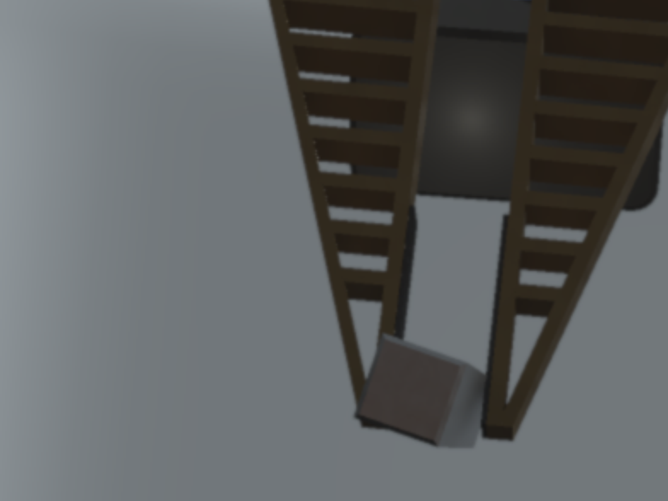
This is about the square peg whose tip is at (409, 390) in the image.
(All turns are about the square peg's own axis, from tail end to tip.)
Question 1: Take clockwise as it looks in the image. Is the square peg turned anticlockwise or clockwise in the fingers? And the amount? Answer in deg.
clockwise, 14 degrees
